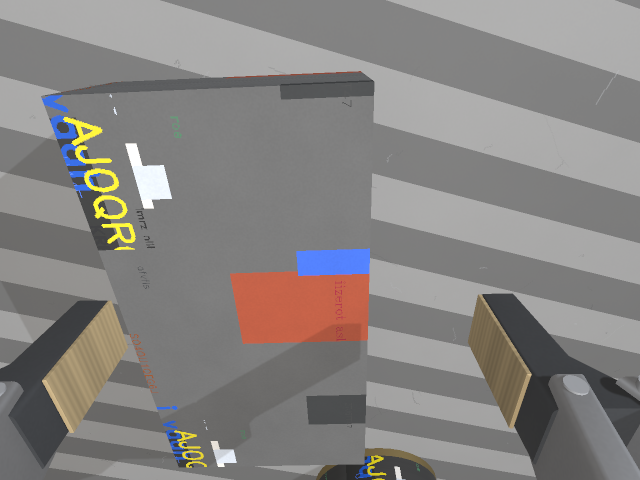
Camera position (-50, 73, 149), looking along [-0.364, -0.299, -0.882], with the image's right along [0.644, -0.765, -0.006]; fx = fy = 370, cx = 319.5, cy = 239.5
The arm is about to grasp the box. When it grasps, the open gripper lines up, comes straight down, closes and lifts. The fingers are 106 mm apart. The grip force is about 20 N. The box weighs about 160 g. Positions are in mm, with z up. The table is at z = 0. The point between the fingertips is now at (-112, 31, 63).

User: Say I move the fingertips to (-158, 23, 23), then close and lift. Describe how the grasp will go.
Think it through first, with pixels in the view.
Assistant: Open fingertips: (135, 333) and (371, 329)
Their height above the table: 23 mm
Way in: clear.
The fingers overlap it by 18 mm from their tips.
Width at the pads: 91 mm
Once gripped, the pads press on it head-on.
Weight: about 160 g
Center of mass: (256, 298), 17 mm horizontally from the middle of where it's gripped
The pads can hold that.
Answer: It's held firmly, and lifts cleanly.

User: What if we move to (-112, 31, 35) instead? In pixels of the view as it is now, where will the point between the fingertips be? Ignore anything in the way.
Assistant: (299, 271)

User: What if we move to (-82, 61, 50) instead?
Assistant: (280, 173)

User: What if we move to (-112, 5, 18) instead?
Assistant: (350, 284)

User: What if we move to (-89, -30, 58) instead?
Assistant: (478, 362)
